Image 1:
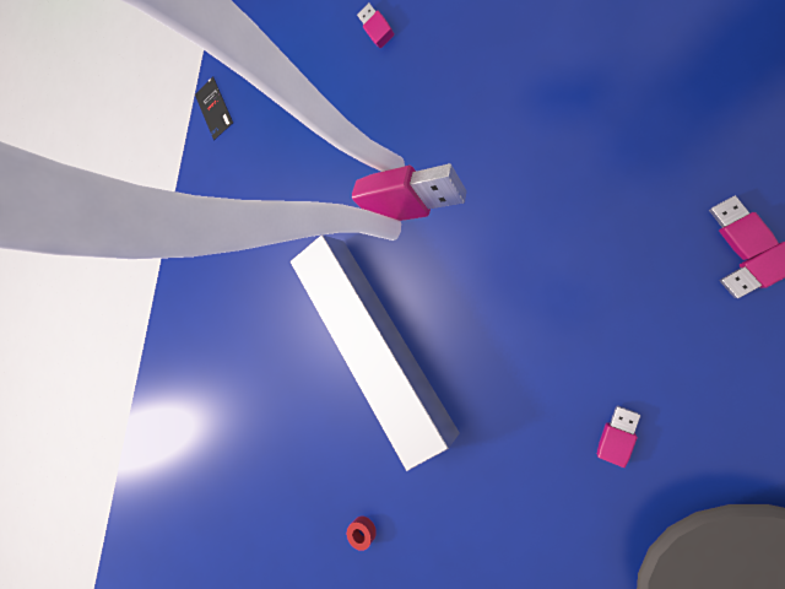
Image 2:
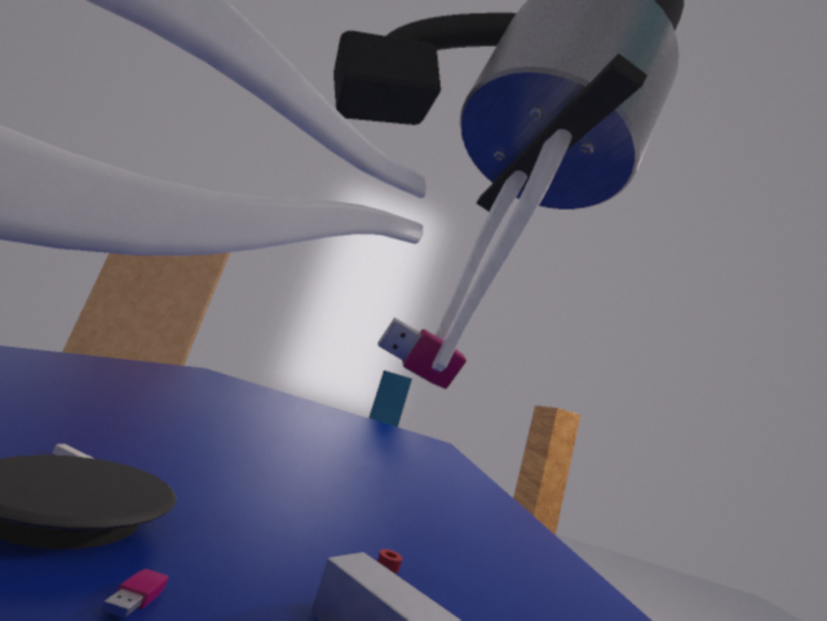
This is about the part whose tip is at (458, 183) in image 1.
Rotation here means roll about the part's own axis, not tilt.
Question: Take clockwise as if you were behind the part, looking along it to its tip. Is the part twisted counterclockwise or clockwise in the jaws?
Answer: counterclockwise
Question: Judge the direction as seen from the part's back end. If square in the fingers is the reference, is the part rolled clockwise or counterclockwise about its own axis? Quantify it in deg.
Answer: 24.8 degrees counterclockwise
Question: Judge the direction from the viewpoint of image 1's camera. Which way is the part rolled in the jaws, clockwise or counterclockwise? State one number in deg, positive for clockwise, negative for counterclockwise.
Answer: 24.8
